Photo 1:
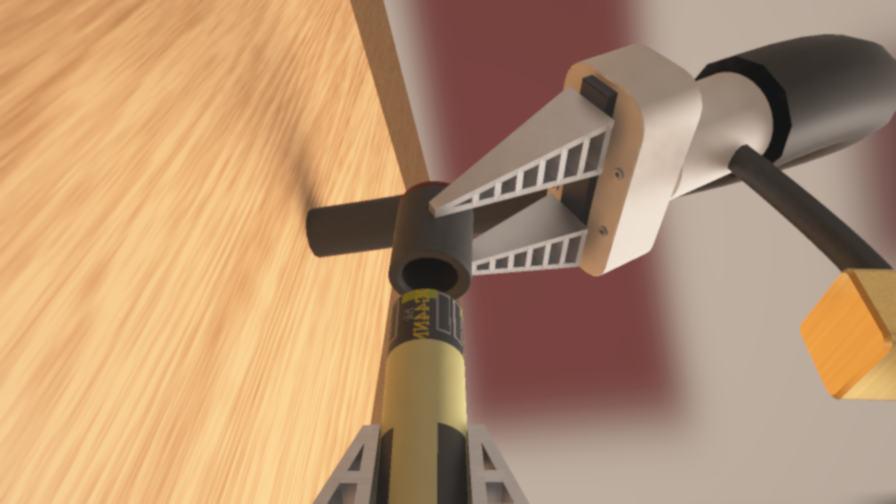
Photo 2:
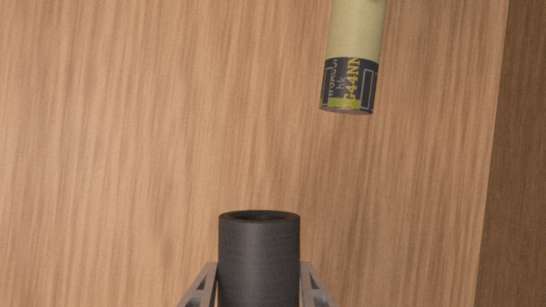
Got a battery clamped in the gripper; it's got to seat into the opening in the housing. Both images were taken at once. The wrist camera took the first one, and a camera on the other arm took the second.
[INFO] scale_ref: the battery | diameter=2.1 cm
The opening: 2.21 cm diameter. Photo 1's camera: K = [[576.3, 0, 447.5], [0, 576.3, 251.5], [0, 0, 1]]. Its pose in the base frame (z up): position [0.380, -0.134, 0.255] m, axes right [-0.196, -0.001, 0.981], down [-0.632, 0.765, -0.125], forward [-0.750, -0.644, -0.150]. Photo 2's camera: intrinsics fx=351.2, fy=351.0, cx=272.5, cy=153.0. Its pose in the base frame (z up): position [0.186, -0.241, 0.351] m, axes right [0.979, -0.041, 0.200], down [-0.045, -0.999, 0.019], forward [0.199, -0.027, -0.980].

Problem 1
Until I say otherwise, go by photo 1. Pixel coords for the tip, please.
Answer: [426, 313]
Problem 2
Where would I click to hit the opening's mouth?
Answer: [429, 279]
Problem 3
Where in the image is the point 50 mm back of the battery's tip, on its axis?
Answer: [423, 472]
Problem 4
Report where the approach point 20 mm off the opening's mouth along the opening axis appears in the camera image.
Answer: [425, 321]
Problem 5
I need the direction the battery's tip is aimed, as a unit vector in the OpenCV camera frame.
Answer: [-0.01, -0.65, 0.76]
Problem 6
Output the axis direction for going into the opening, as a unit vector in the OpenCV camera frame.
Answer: [0.05, -0.73, 0.68]
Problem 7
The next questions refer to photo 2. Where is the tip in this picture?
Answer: [345, 111]
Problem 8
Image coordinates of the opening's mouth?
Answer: [259, 215]
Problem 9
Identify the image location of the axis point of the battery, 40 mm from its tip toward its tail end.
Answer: [358, 9]
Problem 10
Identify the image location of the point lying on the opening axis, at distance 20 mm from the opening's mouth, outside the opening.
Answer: [260, 165]
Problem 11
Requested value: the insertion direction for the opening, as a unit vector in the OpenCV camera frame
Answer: [-0.01, 1.00, -0.02]
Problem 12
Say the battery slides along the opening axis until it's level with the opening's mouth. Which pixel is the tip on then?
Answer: [344, 217]
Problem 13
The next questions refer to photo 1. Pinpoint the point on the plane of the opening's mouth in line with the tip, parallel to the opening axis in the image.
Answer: [435, 217]
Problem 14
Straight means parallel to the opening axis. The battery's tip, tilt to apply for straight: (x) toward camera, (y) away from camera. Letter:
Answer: x
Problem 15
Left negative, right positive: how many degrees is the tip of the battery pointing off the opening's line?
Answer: -2.9°
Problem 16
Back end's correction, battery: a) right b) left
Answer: b
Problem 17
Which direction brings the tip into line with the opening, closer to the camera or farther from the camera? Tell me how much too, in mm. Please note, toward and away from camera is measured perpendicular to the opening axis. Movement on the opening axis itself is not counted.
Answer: Farther, 33.4 mm
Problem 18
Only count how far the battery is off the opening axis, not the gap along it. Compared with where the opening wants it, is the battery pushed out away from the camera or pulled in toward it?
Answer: Pulled in
